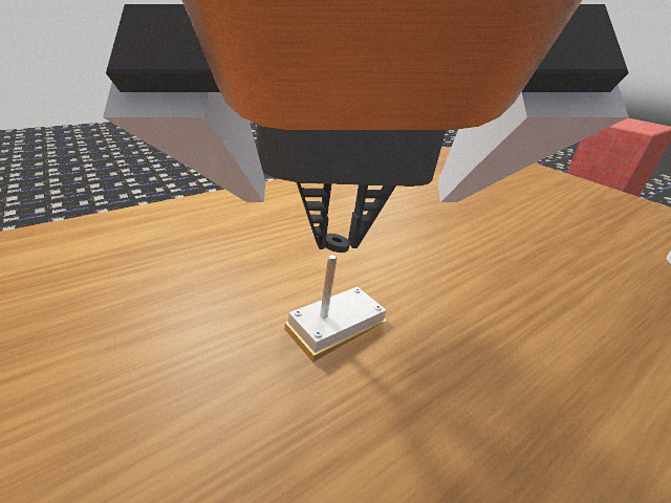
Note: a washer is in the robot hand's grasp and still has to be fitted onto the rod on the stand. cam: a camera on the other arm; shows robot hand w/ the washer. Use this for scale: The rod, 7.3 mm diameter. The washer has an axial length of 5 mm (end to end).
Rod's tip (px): (332, 256)
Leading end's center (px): (335, 245)
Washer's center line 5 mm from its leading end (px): (337, 240)
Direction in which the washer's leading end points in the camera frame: [-0.26, 0.86, 0.43]
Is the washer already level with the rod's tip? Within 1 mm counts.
No
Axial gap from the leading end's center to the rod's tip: 10.3 mm
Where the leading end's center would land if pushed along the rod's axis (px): (333, 257)
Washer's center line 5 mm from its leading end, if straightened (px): (336, 240)
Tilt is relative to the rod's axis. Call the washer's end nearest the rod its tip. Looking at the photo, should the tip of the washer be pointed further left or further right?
It should be pointed further right.
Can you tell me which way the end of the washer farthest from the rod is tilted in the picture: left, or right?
Right
